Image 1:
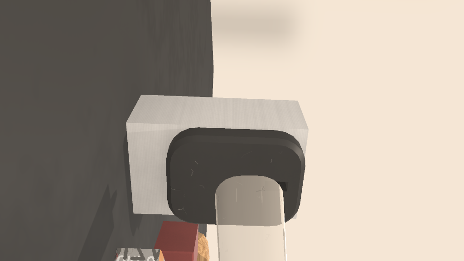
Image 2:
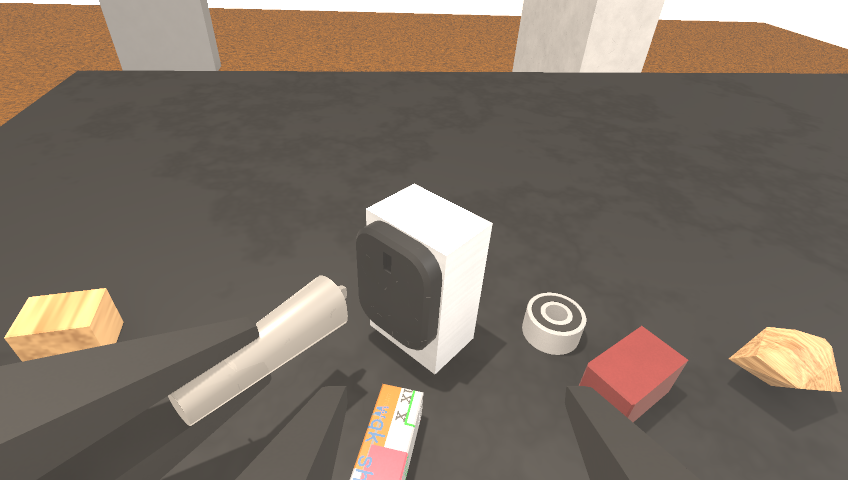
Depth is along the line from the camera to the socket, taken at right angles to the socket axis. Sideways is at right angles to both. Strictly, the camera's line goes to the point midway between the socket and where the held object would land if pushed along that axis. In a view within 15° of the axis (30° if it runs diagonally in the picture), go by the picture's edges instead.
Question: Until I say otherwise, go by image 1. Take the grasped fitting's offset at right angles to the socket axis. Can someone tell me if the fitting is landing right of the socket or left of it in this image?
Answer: It's landing left of it.
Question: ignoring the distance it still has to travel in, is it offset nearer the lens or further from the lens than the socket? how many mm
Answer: nearer the lens, 12 mm
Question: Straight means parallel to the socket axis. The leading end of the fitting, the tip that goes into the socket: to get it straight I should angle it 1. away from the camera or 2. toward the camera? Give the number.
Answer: 1
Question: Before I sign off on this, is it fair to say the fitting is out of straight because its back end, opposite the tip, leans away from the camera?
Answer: Yes
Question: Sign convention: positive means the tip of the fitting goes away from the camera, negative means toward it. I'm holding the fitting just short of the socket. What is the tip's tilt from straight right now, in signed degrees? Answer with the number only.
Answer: -3
